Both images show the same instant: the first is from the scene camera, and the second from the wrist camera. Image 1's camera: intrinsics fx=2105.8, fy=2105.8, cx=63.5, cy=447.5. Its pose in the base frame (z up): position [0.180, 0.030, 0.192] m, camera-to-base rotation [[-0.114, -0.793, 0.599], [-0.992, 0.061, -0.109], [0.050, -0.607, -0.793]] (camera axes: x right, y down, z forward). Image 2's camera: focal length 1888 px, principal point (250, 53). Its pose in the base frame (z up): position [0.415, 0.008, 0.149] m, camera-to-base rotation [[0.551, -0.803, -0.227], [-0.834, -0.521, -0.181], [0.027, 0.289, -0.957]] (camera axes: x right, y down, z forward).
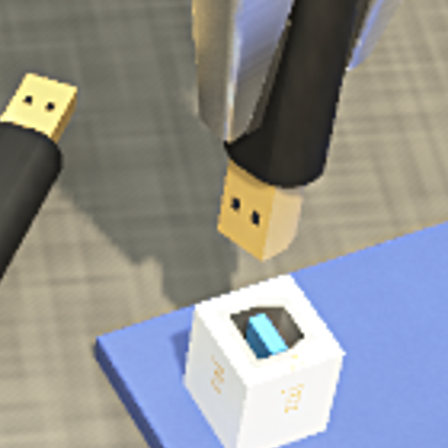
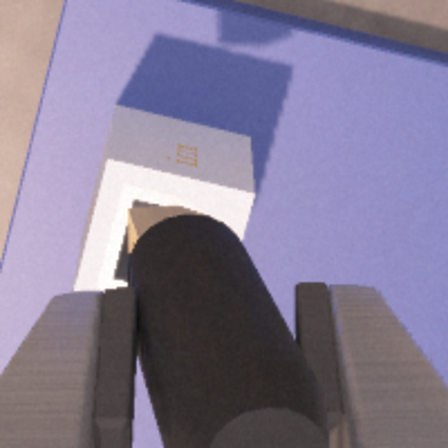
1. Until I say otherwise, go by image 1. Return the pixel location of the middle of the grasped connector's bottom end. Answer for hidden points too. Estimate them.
(259, 237)
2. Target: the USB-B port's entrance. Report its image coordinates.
(268, 329)
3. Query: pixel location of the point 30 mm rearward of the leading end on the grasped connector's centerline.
(296, 34)
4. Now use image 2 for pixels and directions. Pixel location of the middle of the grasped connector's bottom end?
(170, 248)
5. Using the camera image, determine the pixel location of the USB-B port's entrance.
(162, 248)
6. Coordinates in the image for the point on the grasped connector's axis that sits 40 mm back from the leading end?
(240, 419)
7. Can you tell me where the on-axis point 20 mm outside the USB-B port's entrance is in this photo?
(158, 340)
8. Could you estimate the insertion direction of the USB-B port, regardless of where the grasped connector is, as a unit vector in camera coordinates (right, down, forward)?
[-0.03, -0.29, 0.96]
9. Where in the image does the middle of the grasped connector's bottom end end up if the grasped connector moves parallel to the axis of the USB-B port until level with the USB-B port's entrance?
(172, 196)
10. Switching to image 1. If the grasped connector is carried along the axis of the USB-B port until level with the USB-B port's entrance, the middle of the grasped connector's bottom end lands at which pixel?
(247, 302)
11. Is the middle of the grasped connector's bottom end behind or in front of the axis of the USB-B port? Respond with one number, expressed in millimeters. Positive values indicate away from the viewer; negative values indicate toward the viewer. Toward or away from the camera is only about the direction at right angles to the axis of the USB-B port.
4.0
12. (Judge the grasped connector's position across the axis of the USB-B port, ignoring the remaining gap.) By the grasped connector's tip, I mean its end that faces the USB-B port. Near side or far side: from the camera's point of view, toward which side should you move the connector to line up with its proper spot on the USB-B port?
Near side
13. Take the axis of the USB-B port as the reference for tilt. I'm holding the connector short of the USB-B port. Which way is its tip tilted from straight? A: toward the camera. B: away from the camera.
A
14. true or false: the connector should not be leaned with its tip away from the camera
false
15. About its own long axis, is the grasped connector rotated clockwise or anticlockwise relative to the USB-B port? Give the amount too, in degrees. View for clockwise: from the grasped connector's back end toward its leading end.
anticlockwise, 16°
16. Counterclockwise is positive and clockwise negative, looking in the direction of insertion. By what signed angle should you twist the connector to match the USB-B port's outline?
-16°
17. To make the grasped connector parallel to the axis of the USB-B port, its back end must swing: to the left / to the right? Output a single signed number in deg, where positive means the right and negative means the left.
0
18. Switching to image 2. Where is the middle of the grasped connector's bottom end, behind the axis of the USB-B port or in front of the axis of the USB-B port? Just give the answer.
in front
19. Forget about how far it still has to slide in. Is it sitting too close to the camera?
Yes
